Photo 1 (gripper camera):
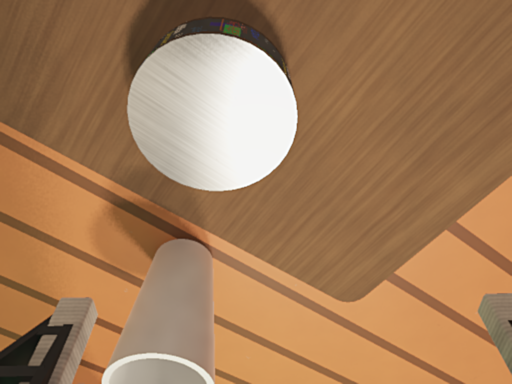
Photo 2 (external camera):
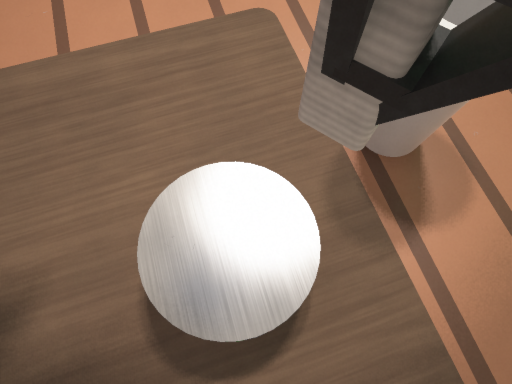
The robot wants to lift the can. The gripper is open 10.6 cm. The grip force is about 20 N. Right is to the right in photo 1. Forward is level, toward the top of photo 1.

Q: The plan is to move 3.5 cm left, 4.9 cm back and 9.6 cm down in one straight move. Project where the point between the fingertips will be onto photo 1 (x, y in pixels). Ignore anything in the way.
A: (204, 226)

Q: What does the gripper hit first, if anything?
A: Nothing
